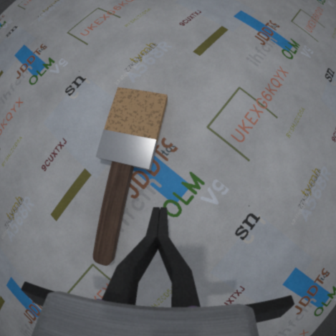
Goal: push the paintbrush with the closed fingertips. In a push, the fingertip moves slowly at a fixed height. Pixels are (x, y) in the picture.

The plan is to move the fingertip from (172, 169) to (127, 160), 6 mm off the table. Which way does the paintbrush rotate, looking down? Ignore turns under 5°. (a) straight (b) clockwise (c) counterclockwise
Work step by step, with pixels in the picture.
In the picture, it goes mostly left.
The center of mass is at (124, 158).
The push's line passes through the center of mass.
Pushing left, through the center of mass, slides it with almost no turn.
Answer: a
